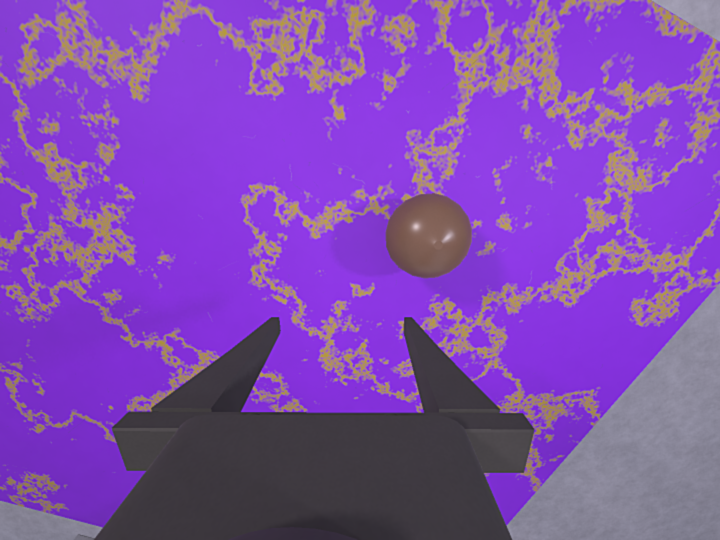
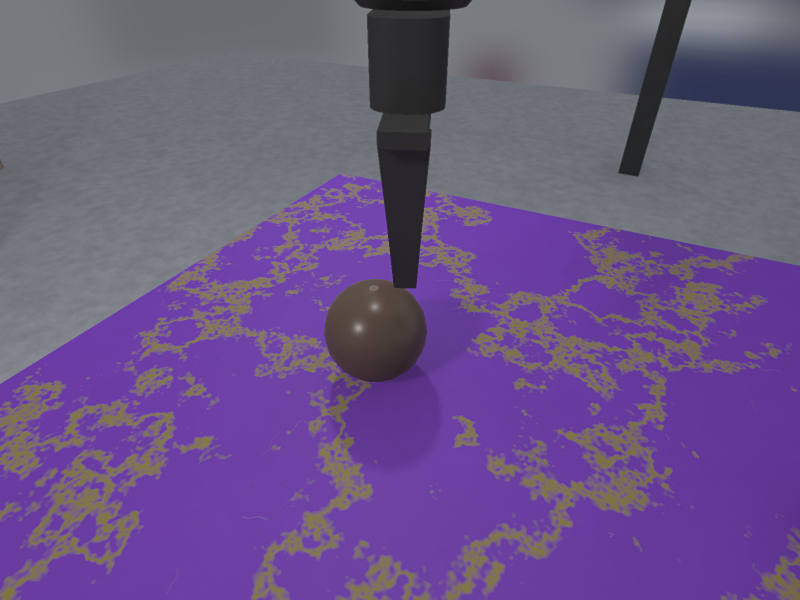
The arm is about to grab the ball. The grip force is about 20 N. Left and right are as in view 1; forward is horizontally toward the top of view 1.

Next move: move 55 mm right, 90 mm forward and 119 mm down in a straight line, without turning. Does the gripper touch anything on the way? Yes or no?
No
